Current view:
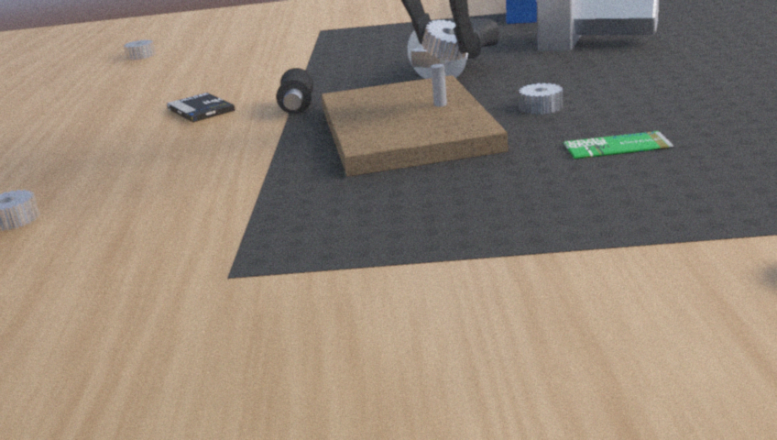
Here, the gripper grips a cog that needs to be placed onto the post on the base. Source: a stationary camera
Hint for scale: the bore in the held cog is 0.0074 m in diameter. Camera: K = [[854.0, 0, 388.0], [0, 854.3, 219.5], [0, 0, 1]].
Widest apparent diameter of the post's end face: 13 px
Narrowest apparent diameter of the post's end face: 3 px
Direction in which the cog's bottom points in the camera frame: [-0.19, 0.75, 0.63]

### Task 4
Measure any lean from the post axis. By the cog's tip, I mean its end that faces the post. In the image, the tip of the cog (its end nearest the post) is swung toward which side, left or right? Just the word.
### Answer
left

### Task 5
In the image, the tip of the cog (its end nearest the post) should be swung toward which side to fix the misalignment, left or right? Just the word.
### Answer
right

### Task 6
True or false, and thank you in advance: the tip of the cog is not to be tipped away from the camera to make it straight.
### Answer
True

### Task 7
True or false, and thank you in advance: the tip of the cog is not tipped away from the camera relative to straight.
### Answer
False
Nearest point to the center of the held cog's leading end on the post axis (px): [436, 46]
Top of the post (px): [437, 65]

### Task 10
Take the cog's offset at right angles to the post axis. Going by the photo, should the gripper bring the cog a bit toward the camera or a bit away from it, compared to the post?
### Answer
A bit away from the camera, 7.0 mm.

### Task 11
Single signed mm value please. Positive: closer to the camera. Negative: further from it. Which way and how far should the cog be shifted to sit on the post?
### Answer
-7.0
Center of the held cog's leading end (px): [444, 49]

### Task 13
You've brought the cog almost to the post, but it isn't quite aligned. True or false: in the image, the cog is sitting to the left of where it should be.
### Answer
False
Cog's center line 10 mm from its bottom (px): [448, 32]
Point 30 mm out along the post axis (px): [433, 9]
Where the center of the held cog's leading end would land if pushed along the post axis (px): [445, 68]
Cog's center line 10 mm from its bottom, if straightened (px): [442, 30]
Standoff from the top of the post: 10.5 mm
